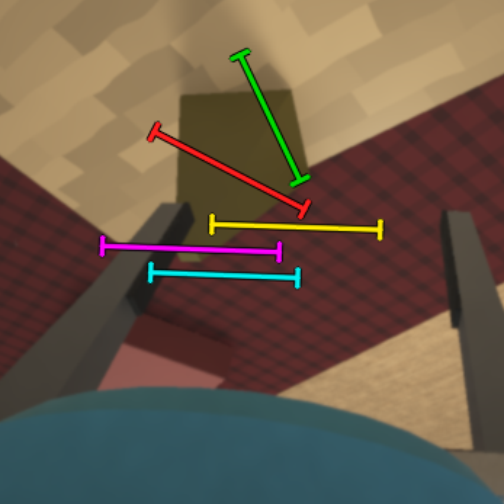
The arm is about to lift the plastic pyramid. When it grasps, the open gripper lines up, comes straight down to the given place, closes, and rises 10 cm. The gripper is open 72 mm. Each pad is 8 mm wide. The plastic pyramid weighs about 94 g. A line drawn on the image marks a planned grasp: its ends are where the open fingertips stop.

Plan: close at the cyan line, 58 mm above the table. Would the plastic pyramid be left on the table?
Yes.
